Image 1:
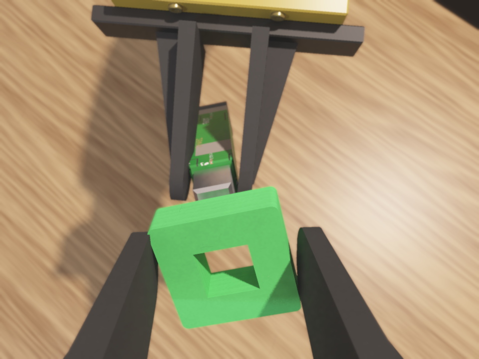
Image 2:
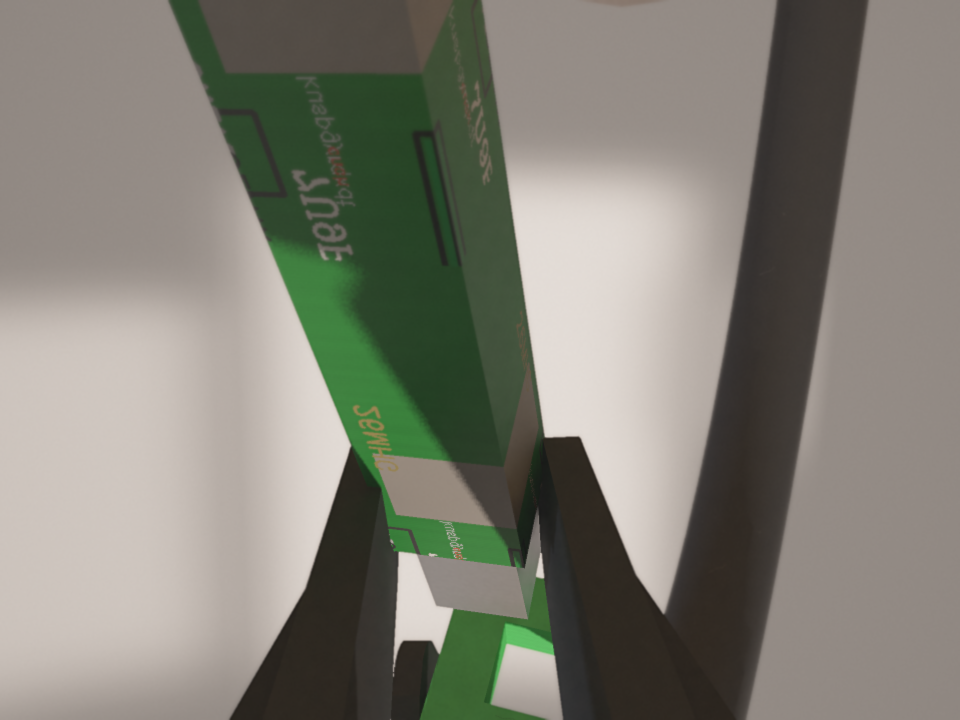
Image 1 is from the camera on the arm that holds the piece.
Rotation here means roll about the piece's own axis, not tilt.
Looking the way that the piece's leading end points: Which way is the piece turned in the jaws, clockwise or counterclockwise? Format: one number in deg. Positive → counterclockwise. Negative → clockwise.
+13
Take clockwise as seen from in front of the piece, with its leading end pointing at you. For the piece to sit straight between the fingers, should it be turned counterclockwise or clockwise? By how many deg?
counterclockwise, 13 deg
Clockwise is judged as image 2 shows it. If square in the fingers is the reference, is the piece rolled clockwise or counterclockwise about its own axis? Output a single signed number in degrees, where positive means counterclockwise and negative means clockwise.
-13
